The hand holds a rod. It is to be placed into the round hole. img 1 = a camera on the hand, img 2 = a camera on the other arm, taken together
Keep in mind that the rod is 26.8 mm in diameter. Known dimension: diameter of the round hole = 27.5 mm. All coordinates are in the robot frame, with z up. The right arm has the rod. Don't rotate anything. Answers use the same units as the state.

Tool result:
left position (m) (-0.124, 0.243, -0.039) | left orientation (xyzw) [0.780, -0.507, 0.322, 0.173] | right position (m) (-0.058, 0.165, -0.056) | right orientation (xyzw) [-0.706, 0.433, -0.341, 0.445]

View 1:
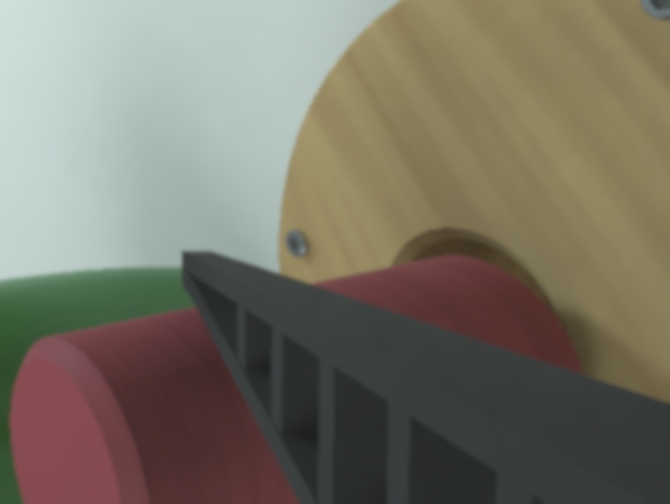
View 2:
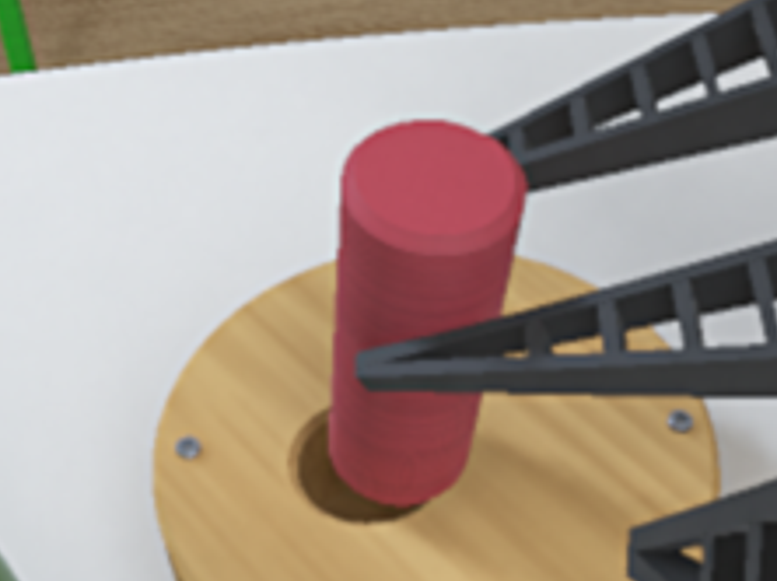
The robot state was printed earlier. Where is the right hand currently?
(-0.058, 0.165, -0.056)
